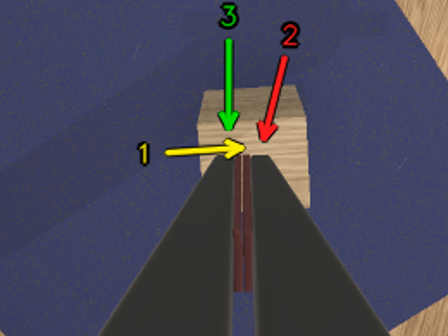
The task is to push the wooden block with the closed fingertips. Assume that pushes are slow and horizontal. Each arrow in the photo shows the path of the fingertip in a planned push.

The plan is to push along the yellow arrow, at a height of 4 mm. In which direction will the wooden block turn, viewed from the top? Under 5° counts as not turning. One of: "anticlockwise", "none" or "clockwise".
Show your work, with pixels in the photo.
The push goes from (167, 152) to (241, 147).
In the photo, it goes mostly right.
The center of mass is at (253, 144). Projected to the push's height, it's at (252, 129).
The push's line passes below the center of mass.
Pushing right, below the center of mass, turns it counterclockwise.
Answer: anticlockwise
